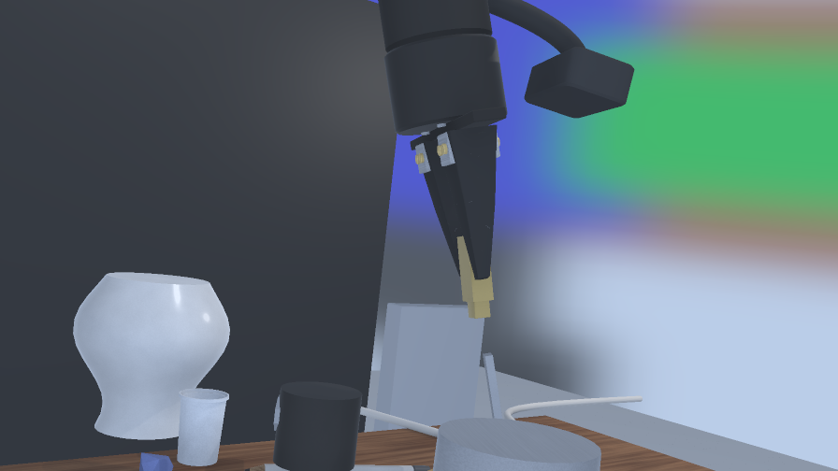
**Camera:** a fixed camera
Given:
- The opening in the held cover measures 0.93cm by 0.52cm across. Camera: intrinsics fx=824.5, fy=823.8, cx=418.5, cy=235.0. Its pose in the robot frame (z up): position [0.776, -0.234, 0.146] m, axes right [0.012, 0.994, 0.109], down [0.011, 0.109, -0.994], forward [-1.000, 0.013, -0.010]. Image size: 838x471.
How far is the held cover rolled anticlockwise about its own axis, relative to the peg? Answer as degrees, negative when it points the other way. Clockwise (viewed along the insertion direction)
11
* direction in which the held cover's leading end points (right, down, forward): [0.09, 1.00, -0.04]

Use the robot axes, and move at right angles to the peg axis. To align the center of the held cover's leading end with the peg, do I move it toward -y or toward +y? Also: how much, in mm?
+y, 1.1 mm

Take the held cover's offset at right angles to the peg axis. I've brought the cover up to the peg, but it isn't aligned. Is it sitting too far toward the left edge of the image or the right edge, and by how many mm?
The left edge, 1.4 mm

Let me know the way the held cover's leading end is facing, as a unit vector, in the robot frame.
[0.05, 0.20, -0.98]
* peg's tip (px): (487, 354)

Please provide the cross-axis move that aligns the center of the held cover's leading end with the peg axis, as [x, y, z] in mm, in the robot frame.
[3.5, 1.1, 0.2]

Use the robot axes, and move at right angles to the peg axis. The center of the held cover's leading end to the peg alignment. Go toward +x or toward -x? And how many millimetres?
Hard to tell from this view: somewhere between 2.0 mm +x and 14.0 mm +x. A closer look or another angle would help.
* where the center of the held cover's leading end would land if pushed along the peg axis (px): (485, 353)
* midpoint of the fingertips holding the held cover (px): (474, 278)

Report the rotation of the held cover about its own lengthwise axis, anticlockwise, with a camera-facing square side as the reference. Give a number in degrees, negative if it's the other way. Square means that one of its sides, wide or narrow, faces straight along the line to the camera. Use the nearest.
18
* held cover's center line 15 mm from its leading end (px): (477, 291)

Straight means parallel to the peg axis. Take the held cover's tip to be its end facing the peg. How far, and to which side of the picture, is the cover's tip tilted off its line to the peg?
3° to the left

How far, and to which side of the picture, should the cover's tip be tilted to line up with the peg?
3° to the right
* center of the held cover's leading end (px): (479, 317)

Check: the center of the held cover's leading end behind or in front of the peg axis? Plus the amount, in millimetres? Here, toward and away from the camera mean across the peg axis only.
Hard to tell from this view: somewhere between 1.0 mm in front and 13.0 mm behind. A closer look or another angle would help.
